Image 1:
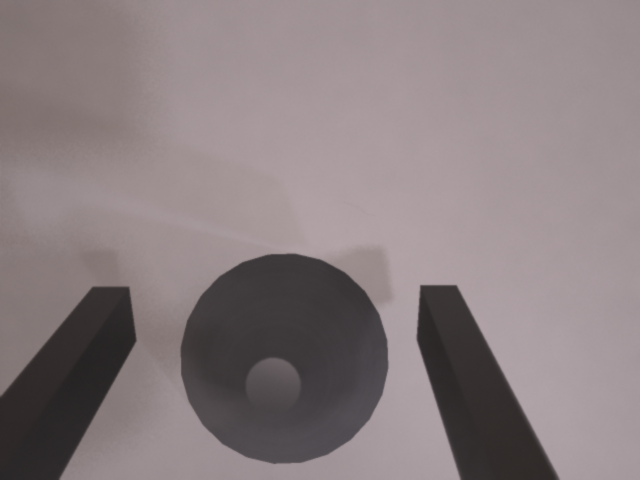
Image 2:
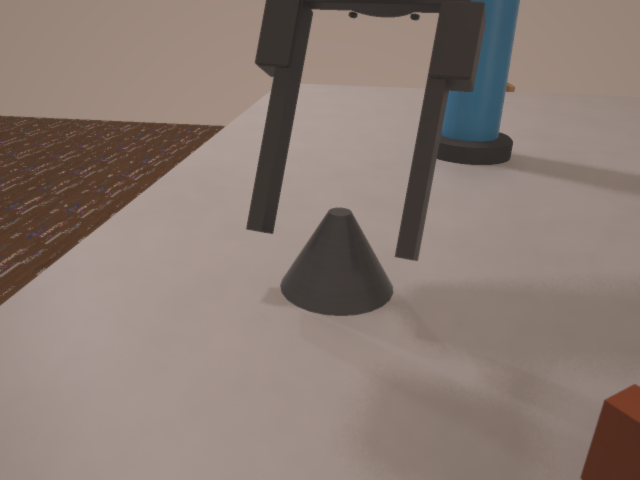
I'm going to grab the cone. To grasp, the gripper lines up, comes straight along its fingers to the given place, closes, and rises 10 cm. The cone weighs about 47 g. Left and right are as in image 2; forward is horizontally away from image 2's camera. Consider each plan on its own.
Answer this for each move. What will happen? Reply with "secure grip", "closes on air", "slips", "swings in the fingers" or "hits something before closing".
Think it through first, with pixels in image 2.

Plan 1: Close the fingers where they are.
Open fingertips: [267, 233] and [397, 257]
Their height above the table: 3.1 cm
Way in: clear.
The fingers overlap it by 1.7 cm from their tips.
They meet a corner or a slope.
That's too steep for friction to hold.
Answer: slips

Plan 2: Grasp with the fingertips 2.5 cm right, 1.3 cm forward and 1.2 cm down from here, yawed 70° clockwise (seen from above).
Open fingertips: [381, 288] and [371, 231]
Their height above the table: 1.8 cm
Way in: clear.
The fingers overlap it by 0.5 cm from their tips.
They meet a corner or a slope.
That's too steep for friction to hold.
Answer: slips
